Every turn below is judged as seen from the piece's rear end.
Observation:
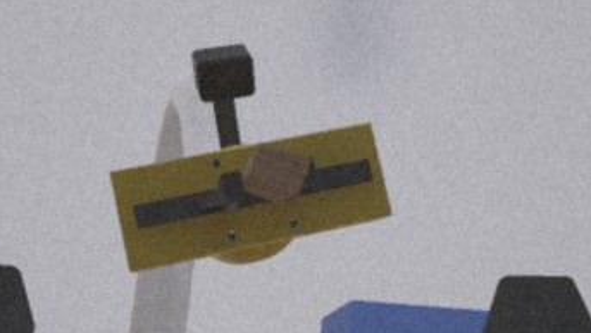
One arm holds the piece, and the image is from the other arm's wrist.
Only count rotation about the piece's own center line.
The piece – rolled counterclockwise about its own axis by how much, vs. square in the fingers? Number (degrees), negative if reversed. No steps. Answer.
31

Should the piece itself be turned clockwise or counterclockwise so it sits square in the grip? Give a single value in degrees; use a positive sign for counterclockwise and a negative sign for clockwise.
-31
